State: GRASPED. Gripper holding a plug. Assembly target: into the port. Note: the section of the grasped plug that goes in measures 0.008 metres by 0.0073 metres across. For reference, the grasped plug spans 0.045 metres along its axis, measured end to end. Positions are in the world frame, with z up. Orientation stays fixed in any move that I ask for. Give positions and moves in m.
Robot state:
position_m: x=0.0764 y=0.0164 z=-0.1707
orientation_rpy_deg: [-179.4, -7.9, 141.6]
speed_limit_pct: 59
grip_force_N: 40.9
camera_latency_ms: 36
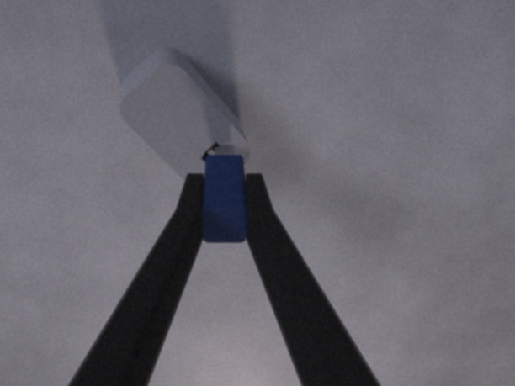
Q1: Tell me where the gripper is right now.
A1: x=0.0764 y=0.0164 z=-0.1707
